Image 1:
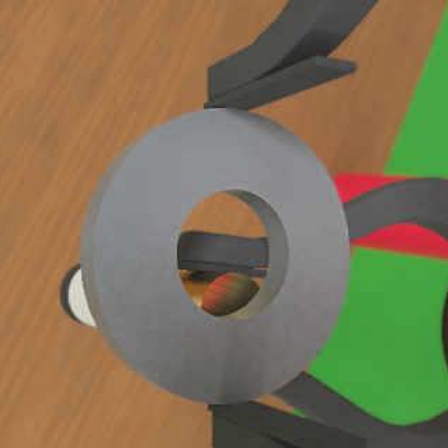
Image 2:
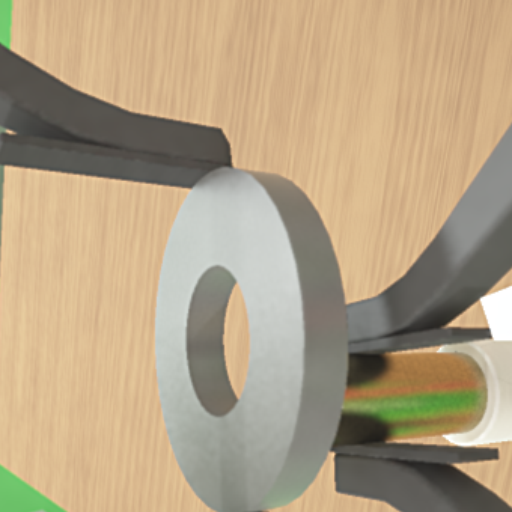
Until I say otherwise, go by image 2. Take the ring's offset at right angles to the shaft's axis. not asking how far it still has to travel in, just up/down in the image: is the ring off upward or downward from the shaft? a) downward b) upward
b
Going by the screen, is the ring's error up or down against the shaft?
The error is up on the screen.
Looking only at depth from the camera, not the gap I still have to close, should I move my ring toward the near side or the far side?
Toward the near side.
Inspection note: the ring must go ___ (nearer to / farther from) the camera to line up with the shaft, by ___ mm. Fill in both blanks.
Nearer to, 7.8 mm
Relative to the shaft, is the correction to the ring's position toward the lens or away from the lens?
Toward the lens
